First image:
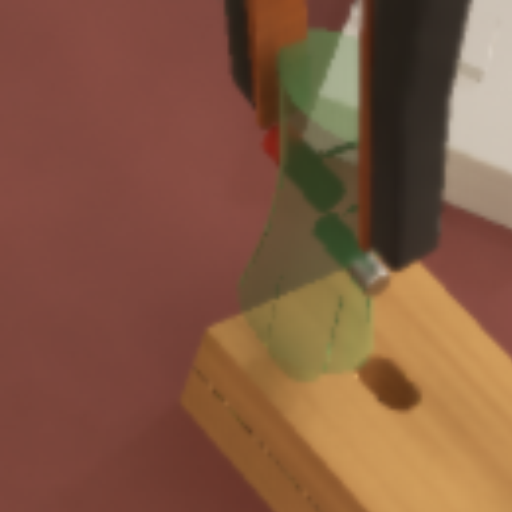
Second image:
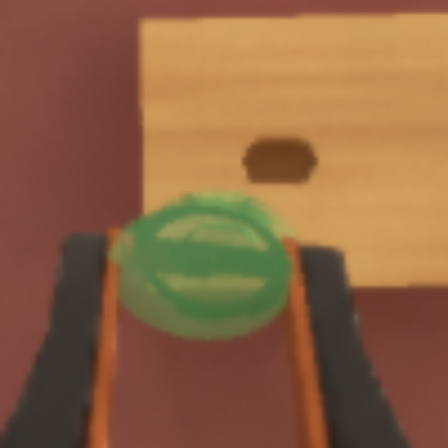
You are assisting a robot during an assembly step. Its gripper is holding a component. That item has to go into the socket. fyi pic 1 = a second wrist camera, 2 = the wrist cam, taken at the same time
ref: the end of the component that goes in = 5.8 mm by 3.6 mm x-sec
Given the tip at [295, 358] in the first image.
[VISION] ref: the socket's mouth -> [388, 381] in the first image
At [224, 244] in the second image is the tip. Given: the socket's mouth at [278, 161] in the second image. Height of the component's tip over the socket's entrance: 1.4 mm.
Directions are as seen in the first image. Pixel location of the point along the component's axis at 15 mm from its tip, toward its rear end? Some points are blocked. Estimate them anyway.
[326, 217]
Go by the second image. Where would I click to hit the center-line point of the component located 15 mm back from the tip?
[212, 259]
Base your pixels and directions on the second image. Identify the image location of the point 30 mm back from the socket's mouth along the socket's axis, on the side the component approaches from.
[309, 134]
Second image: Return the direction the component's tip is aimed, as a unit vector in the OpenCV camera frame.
[0.13, -0.08, 0.99]
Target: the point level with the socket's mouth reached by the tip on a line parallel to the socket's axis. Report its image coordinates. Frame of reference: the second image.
[223, 245]
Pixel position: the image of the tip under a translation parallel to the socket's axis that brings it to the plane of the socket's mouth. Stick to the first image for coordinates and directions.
[290, 369]
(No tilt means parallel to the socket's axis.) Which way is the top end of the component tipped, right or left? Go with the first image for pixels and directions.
It's tipped left.
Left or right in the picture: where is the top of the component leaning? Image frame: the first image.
Left
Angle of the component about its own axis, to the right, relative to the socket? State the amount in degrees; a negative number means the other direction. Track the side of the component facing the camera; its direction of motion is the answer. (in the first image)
-7.2
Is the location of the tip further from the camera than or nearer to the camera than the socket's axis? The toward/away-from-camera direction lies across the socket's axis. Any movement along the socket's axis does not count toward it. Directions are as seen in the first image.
nearer
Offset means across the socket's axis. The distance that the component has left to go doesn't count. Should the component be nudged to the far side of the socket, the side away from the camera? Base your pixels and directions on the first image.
Yes
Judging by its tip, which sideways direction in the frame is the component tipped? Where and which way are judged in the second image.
Right
